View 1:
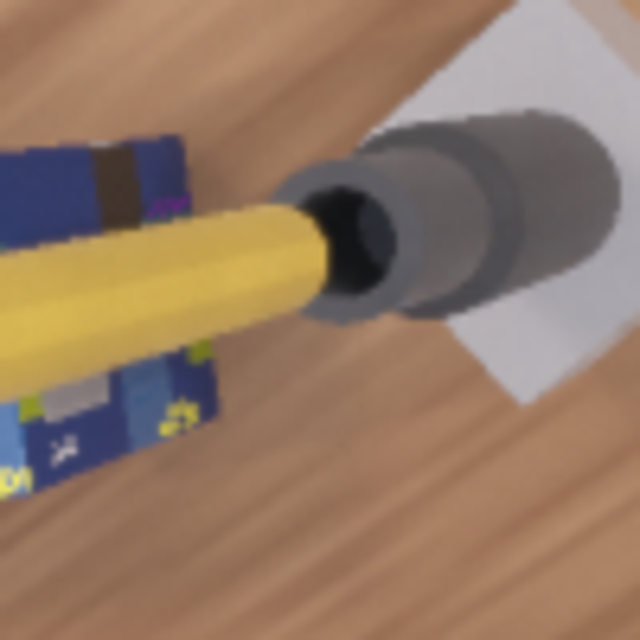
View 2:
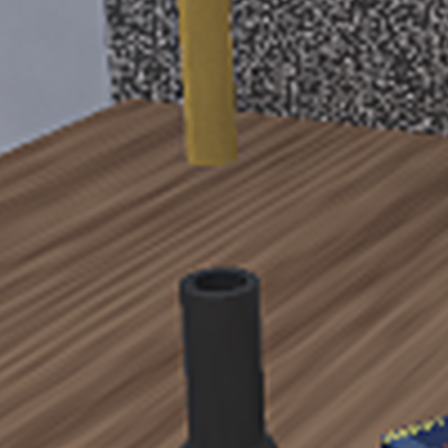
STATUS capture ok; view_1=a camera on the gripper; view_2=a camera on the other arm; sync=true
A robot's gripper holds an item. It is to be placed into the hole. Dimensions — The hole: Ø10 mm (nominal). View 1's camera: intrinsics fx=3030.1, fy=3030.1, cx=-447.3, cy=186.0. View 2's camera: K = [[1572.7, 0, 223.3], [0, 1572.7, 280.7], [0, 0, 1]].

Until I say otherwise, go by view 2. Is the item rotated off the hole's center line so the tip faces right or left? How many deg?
0 degrees

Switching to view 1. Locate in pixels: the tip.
(272, 259)

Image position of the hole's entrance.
(339, 242)

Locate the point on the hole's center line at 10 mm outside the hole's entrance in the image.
(312, 249)

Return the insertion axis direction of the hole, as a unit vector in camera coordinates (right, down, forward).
[0.46, -0.04, 0.89]

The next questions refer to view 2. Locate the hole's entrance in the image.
(219, 281)

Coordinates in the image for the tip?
(212, 158)

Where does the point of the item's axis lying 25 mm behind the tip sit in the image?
(204, 18)

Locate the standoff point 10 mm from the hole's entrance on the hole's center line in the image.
(216, 230)

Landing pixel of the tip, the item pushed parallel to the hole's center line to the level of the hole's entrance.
(219, 281)

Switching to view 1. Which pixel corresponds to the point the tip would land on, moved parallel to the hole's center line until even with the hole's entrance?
(339, 242)

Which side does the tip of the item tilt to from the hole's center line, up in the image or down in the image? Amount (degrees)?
0 degrees

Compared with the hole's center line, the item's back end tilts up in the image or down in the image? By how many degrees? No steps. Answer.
0 degrees
